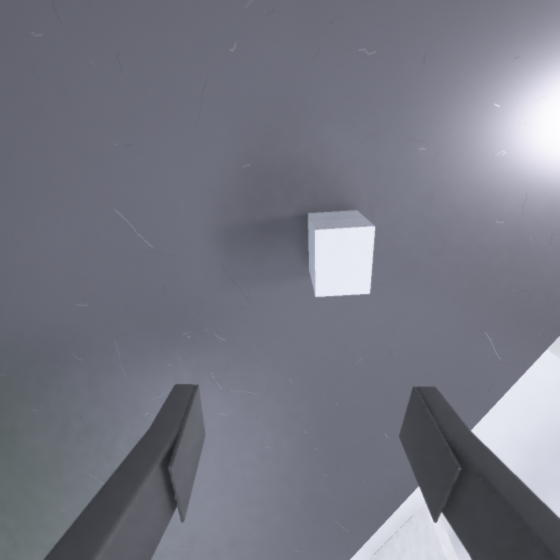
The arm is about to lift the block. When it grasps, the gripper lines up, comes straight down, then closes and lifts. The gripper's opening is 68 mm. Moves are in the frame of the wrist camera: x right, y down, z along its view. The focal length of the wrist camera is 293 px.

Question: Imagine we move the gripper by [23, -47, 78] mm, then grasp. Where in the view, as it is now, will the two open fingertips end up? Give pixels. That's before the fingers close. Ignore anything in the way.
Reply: [275, 274] and [388, 275]

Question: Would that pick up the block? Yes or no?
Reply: Yes
